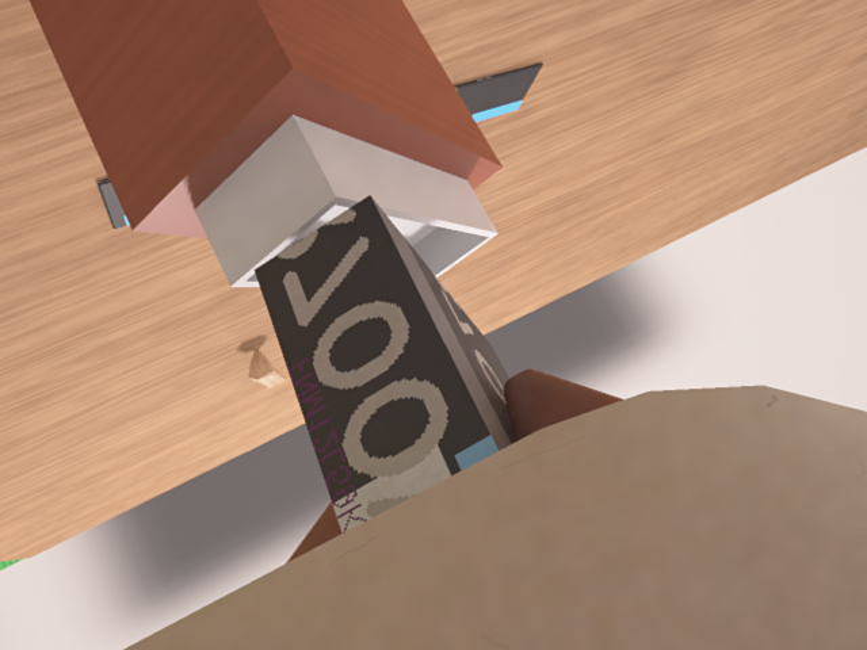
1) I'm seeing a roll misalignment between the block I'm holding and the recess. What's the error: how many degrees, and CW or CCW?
17.0° CW
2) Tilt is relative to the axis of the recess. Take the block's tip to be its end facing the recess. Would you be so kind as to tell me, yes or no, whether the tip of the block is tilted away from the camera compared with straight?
Yes
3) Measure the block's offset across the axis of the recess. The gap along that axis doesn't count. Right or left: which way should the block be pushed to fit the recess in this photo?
It should be pushed to the right.
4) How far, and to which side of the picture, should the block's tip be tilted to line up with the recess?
2.2° to the left
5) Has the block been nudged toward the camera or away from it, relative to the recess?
Toward it
